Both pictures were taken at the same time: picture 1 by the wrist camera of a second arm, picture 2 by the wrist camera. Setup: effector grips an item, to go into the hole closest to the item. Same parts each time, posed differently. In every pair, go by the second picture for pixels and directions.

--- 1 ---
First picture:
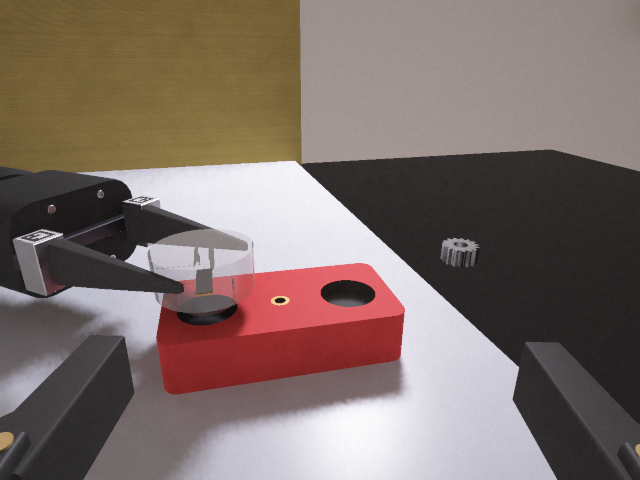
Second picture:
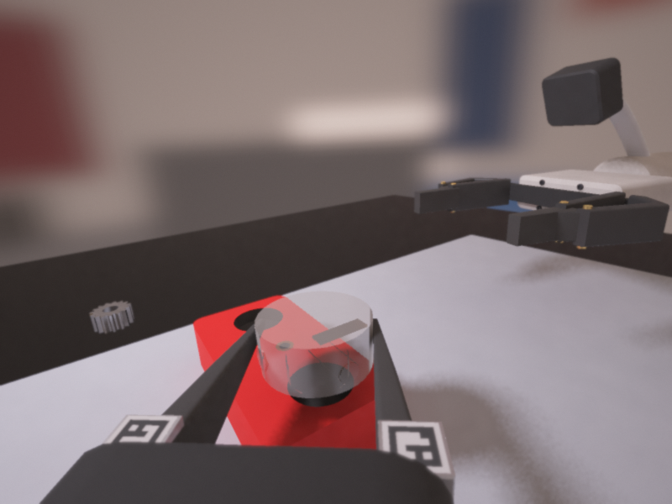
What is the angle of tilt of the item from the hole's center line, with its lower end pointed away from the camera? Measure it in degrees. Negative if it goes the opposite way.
0

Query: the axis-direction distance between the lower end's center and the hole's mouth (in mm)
4

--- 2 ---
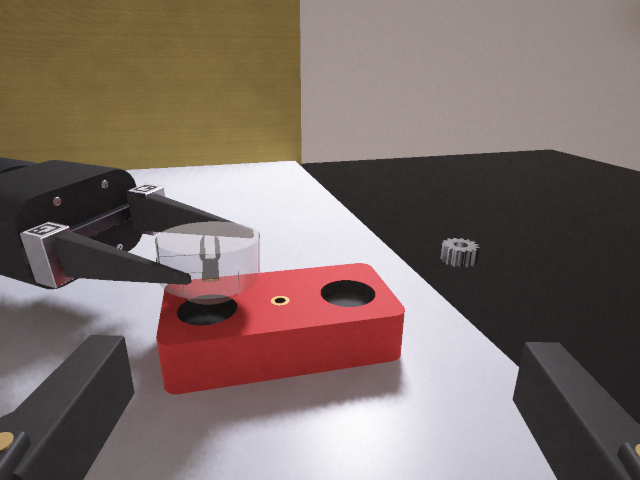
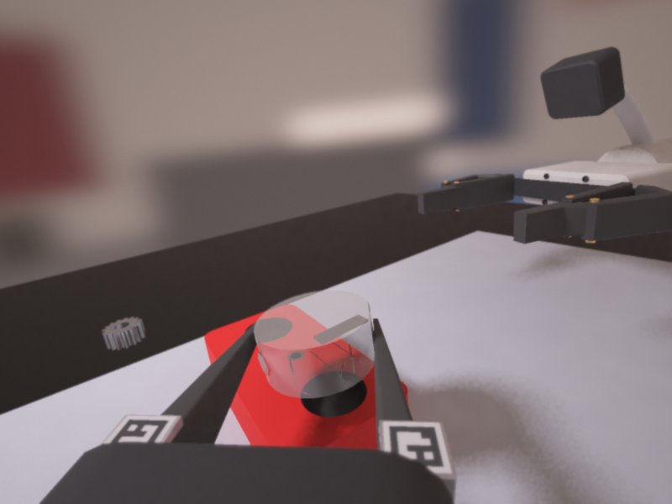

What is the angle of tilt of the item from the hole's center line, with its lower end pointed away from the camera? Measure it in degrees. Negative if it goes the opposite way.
-1

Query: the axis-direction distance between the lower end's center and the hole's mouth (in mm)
9

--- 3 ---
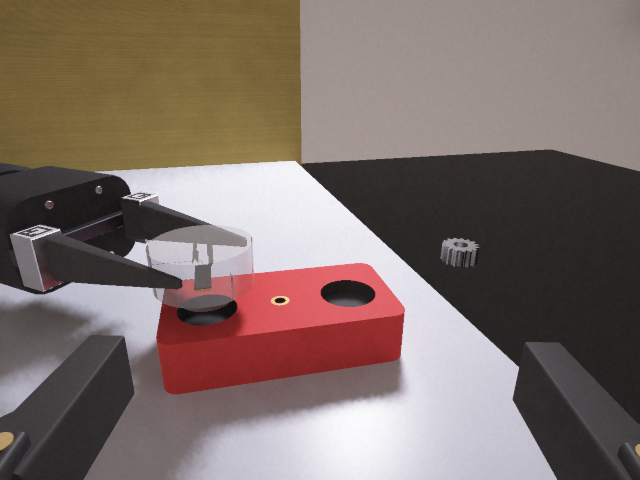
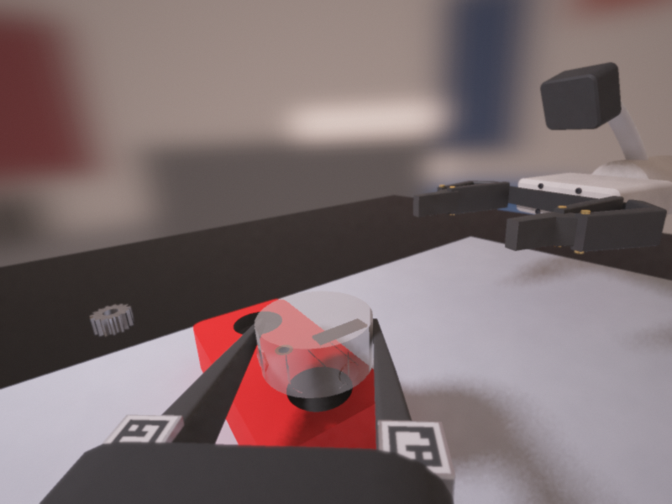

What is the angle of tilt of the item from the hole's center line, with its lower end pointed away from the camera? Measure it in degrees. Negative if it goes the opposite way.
0

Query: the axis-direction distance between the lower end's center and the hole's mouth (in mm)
7

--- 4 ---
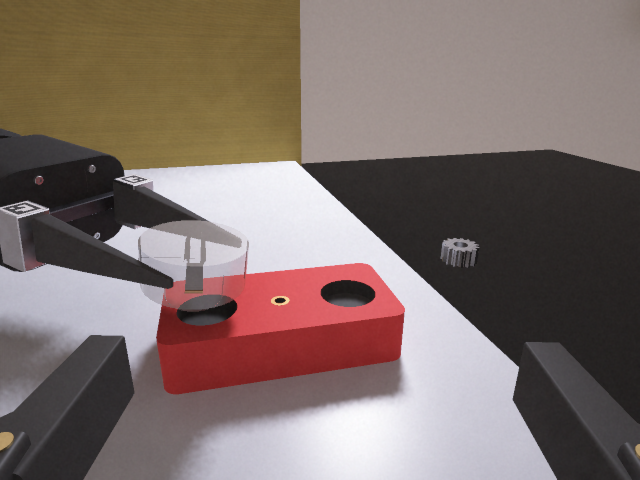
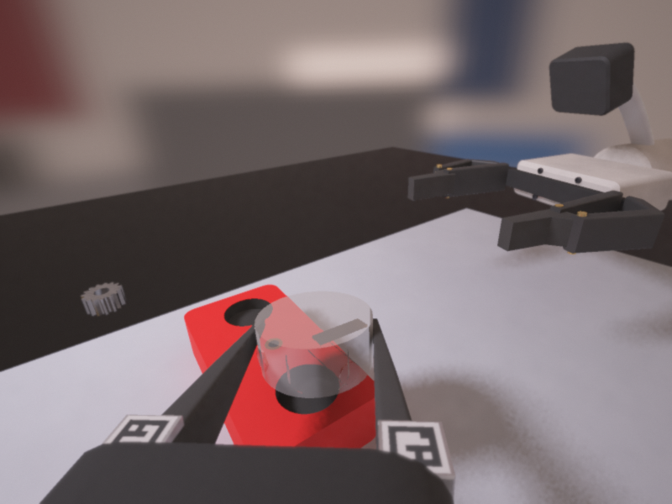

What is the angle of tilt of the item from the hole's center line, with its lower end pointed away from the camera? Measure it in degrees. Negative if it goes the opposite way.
-8

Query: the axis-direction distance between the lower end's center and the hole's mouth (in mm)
11

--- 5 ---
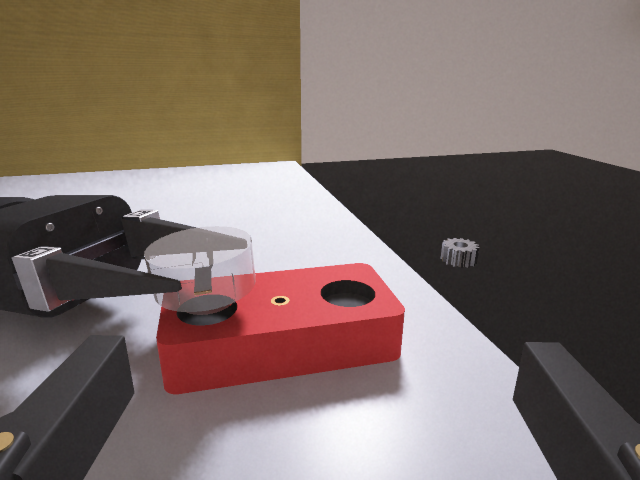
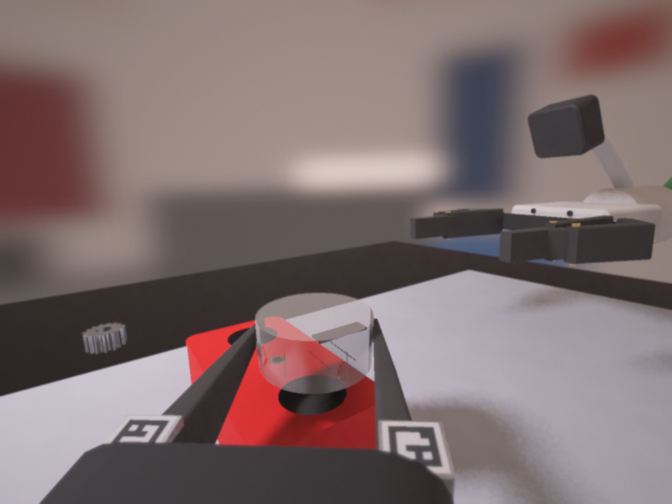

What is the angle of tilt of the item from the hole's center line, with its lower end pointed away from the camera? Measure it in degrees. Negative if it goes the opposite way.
3

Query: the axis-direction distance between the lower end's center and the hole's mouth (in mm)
7

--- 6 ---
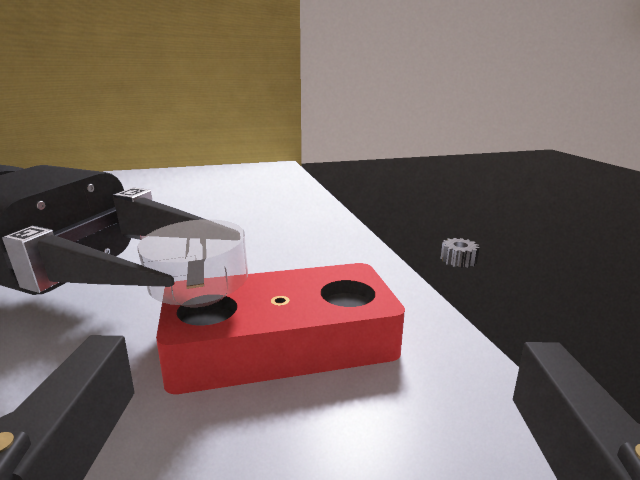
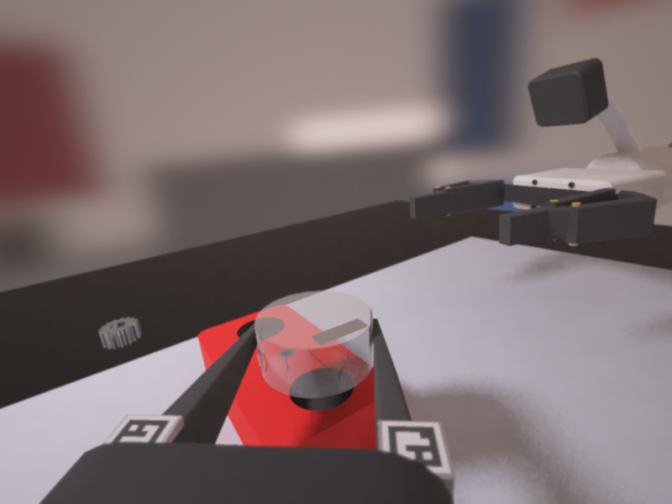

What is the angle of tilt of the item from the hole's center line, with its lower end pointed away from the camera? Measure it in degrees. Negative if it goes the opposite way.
2

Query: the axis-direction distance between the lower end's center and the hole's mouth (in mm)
10
